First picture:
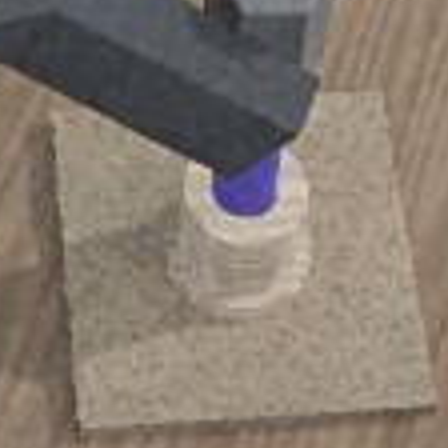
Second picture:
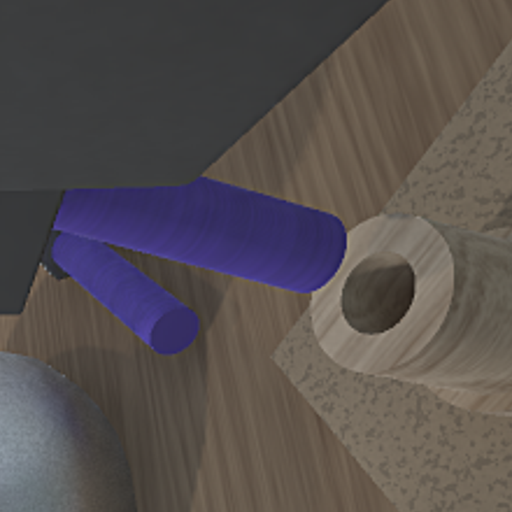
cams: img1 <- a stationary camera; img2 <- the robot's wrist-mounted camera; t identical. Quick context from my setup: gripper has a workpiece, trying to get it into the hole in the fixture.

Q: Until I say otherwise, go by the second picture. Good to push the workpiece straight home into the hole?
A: No. Shift the workpiece 2.8 mm toward the bottom of the picture and 2.9 mm to the near side. Then guide it straight in.
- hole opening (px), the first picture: [245, 189]
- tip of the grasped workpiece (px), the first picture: [243, 188]
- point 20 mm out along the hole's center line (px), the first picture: [255, 126]
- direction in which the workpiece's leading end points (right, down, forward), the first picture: [0.06, 0.54, 0.84]
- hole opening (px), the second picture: [376, 293]
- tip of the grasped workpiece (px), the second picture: [312, 252]
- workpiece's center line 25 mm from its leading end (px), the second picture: [128, 202]
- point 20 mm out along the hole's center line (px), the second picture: [237, 261]
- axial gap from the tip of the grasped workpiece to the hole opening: 8.0 mm
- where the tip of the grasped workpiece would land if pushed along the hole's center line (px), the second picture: [365, 265]
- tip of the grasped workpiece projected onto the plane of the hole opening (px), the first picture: [239, 212]
